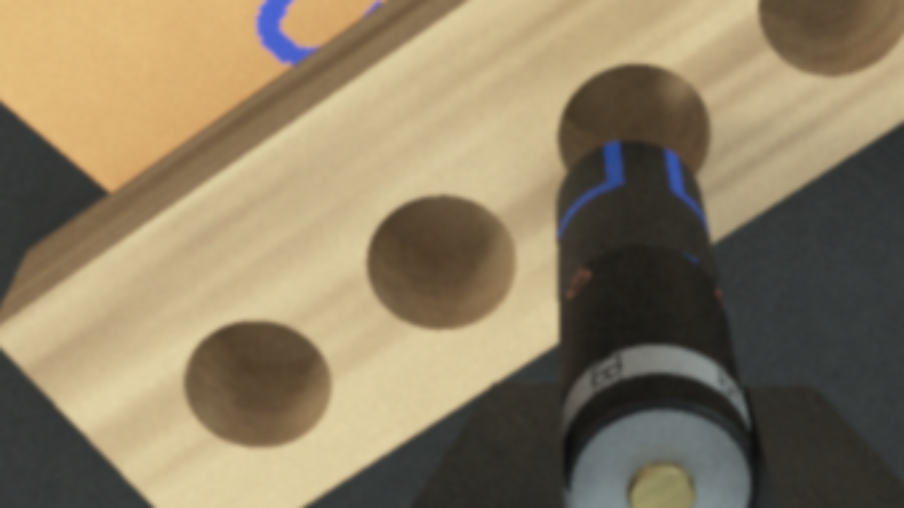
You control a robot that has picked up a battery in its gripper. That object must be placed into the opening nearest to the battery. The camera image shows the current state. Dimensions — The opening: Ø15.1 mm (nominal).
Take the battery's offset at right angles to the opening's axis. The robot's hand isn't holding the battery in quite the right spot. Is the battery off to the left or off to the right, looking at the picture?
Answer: It's off to the left.
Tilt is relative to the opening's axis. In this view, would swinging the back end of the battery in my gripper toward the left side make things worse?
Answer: Yes
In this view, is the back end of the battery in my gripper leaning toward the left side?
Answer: Yes
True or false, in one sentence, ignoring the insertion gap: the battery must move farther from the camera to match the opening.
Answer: False, it must not move farther from the camera.
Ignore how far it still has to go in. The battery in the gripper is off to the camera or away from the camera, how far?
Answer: Away from the camera, 5.4 mm.
